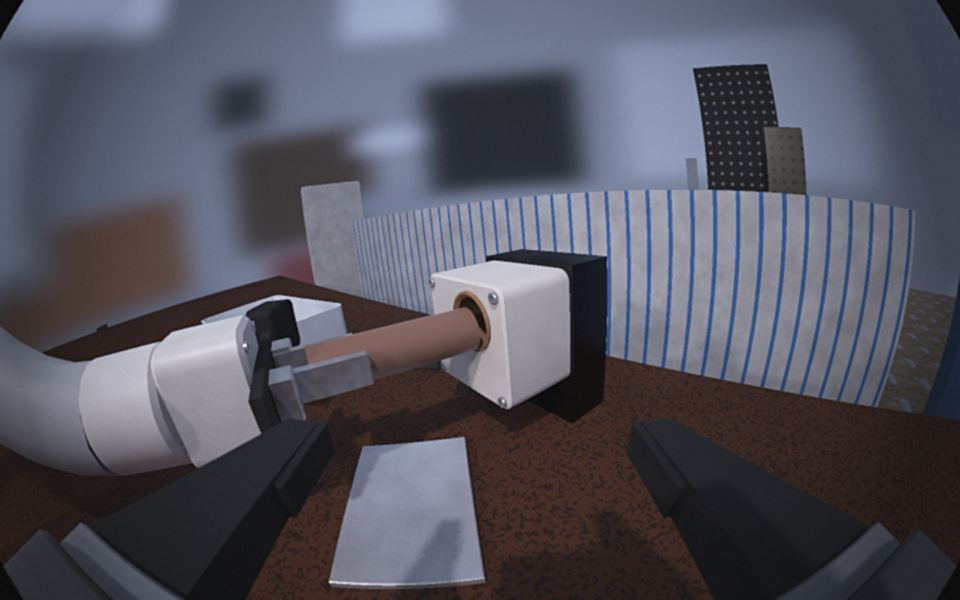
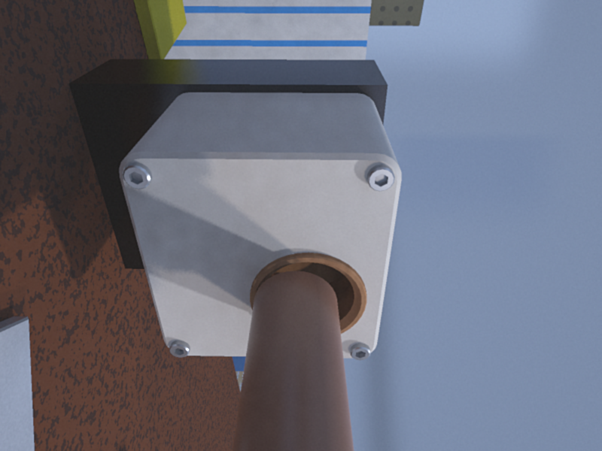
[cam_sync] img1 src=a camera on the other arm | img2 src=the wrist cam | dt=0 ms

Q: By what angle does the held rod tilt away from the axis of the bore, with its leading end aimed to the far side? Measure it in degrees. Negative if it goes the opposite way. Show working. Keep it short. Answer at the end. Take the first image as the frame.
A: If it were straight, the held rod would be seen about 60° from end-on
It's seen about 64° from end-on
Its tail end leans 64 - 60 = 4° to the far side, so its leading end points to the near side
So: -4
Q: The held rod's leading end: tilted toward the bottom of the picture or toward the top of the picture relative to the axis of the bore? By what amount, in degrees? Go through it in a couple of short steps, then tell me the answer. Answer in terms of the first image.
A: Leading end at (468, 328)
50 mm back along its center line: (380, 352)
If it were straight, that would be at (383, 356)
The difference has a component of 4.5 px toward the top of the picture
At about 2.05 px/mm, that's 4.5 / 2.05 = 2.2 mm
Its tail end leans asin(2.2 / 50) = 3° that way, so its leading end points toward the bottom of the picture
So: down, 3 degrees
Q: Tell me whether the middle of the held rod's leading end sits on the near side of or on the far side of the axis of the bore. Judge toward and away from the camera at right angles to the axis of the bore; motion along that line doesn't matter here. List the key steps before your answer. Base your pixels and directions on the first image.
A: The first image: leading end at (468, 328), bore at (469, 322)
The second image: leading end at (295, 304), bore at (308, 302)
Let g be the gap along the axis, d the offset away from the first image's camera, and s the offset downward in the first image
s ≈ 3.3 mm
In the first image it looks 1.6 mm out along the axis: 0.87 g + 0.5 d - 0.01 s = 1.6
In the second image it looks 0.6 mm out along the axis: 0.7 g - 0.66 d + 0.27 s = 0.6
Solving: g = 1.0 mm, d = 1.5 mm
So: far side
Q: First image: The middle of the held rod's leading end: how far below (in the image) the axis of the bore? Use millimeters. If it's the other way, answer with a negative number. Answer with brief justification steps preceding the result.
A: Leading end at (468, 328), bore at (469, 322)
Gap along the axis ≈ 1.0 mm
Pushed straight in, it lands at (469, 328)
Its miss has a component of 6.0 px toward the bottom of the picture
Scale that way ≈ 1.83 px/mm
Offset = 6.0 / 1.83 = 3.3 mm
So: 3.3
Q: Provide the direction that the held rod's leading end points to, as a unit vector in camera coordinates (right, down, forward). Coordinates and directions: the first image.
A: [0.85, -0.20, 0.49]
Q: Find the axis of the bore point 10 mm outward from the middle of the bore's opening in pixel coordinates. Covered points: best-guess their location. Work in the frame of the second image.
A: (307, 328)
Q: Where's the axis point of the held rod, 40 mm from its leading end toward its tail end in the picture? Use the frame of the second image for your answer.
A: (293, 432)
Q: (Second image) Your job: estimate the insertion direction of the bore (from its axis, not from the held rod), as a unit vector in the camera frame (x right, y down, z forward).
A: [0.02, -0.56, 0.83]
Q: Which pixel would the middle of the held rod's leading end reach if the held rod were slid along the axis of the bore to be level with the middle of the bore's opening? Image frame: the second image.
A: (295, 302)
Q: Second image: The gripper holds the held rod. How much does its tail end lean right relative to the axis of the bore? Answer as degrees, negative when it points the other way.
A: 1
